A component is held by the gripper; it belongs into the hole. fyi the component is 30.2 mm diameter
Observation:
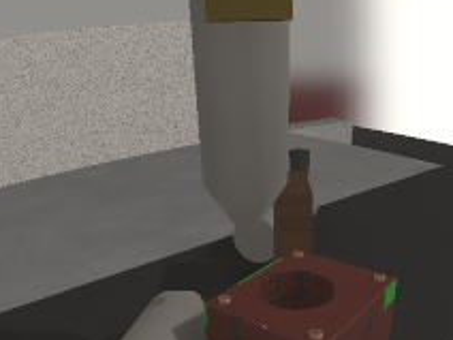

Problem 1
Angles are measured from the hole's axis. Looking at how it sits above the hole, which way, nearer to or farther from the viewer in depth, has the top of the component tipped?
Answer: Toward the viewer
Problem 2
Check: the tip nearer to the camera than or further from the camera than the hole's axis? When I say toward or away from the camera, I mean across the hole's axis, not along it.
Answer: Further
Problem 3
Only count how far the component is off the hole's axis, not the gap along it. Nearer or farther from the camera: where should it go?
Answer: nearer
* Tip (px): (245,220)
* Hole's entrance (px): (296,288)
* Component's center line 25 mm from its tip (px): (244,160)
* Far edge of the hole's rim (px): (294,271)
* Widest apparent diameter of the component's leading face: 27 px
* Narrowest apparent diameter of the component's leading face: 15 px
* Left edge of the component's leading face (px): (232,220)
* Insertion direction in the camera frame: [0.06, 0.91, 0.40]
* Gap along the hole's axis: 24.9 mm
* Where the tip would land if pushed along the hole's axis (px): (248,280)
